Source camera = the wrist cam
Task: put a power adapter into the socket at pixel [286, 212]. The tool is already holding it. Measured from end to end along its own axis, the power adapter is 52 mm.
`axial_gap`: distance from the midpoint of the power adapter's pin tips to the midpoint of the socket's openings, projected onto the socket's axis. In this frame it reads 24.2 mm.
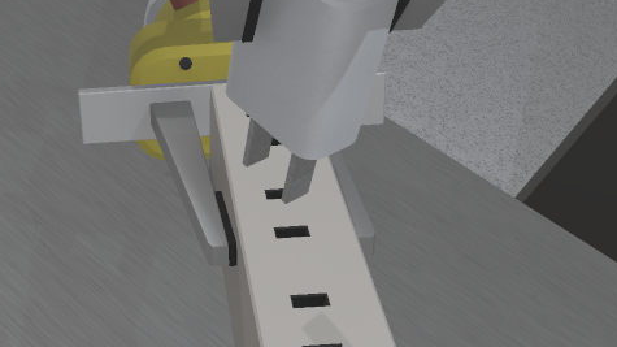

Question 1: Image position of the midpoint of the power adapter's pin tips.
(274, 179)

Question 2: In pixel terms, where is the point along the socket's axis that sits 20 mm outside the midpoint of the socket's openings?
(292, 153)

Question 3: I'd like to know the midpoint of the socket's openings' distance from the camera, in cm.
19.0 cm

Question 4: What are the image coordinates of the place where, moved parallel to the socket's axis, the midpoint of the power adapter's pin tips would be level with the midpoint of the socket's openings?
(267, 251)

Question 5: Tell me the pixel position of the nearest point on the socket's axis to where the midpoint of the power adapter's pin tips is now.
(294, 140)

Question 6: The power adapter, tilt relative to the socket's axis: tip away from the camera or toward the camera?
toward

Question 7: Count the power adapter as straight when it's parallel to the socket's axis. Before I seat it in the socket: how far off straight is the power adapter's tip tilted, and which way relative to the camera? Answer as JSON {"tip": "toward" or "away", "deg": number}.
{"tip": "toward", "deg": 2}

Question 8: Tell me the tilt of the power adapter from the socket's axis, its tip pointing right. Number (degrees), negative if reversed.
-5

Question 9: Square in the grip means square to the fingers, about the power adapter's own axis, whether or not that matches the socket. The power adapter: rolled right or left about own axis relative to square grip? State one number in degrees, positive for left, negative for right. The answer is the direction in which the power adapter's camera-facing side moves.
-31

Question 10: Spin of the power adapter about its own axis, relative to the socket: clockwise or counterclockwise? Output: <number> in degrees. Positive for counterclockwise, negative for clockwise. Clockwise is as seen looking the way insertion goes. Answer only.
31

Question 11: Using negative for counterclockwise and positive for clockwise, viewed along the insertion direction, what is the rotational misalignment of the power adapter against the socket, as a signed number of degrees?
-31°

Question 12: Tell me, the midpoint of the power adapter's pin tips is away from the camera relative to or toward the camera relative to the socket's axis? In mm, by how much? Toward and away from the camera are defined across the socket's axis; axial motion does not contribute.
13.1 mm toward

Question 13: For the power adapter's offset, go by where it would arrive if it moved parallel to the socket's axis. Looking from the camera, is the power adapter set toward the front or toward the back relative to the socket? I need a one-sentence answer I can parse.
It is set toward the front.

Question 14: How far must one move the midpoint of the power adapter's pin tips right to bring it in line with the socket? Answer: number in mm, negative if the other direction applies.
3.5
